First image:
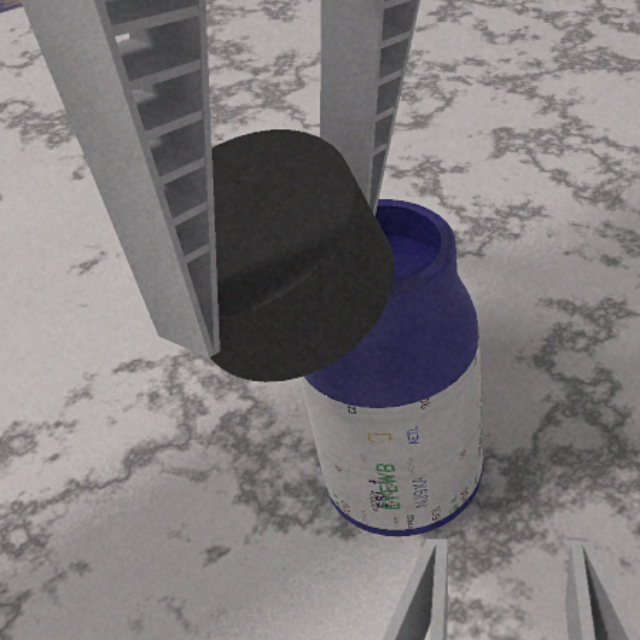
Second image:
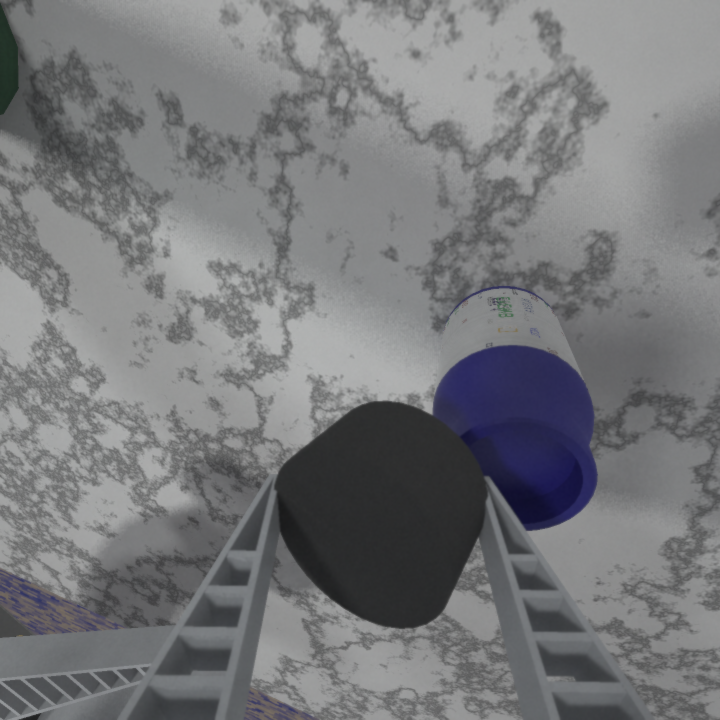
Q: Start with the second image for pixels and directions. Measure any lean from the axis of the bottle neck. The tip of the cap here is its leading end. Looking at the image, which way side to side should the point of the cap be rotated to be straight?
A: Left
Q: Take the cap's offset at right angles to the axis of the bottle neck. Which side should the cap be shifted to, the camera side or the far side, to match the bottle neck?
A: The far side, 4 mm.
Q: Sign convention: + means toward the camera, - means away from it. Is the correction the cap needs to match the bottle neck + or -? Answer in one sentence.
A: The correction is -.
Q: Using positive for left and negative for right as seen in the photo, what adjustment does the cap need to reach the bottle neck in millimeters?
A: -33 mm
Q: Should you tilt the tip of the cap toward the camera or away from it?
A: toward
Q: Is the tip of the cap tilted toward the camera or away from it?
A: away
